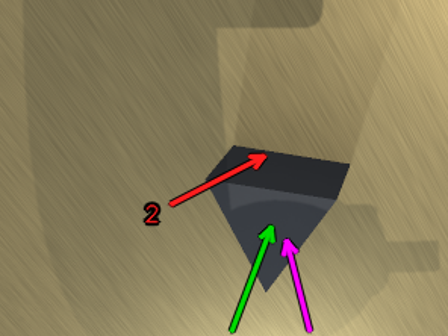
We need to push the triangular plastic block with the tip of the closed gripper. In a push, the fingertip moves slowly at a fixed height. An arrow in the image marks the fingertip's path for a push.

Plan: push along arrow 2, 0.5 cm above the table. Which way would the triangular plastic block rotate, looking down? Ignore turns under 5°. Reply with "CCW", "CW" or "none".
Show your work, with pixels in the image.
The push goes from (171, 204) to (263, 156).
In the image, it goes mostly right.
The center of mass is at (280, 205). Projected to the push's height, it's at (287, 193).
The push's line passes above the center of mass.
Pushing right, above the center of mass, turns it clockwise.
Answer: CW
